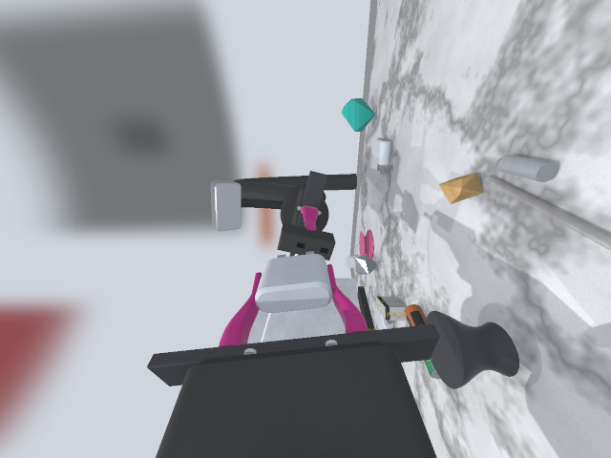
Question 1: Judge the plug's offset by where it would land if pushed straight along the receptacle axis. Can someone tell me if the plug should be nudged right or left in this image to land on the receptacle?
It should be nudged right.
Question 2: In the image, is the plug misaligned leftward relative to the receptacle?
Yes
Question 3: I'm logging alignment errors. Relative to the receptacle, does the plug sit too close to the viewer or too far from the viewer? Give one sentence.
It sits too close to the viewer.
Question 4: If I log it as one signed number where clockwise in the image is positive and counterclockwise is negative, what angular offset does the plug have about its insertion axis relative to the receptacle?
-20.8°
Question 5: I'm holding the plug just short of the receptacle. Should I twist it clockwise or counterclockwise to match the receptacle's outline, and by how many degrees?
Clockwise, 20.8 degrees.
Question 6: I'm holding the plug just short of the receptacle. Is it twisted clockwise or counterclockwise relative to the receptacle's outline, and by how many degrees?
Counterclockwise, 20.8 degrees.
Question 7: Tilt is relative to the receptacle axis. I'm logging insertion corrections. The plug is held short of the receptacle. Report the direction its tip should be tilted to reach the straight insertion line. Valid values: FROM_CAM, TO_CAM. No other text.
TO_CAM
